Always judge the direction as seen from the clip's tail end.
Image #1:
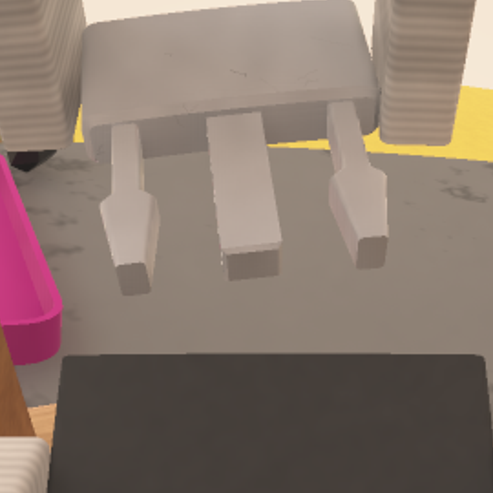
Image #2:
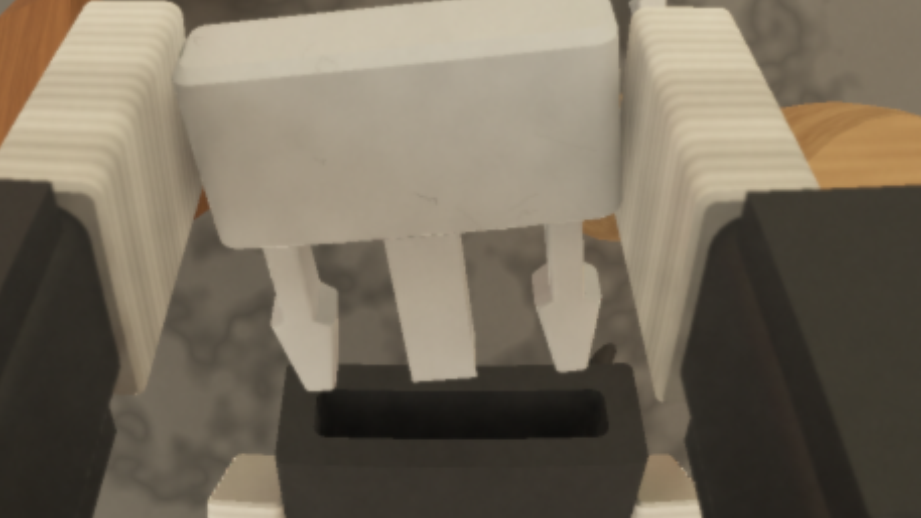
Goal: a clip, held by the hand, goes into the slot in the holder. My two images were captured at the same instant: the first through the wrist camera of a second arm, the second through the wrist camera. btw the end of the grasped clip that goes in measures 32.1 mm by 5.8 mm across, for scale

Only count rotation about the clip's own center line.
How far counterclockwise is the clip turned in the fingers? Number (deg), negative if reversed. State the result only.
0
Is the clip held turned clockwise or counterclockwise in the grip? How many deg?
0 degrees
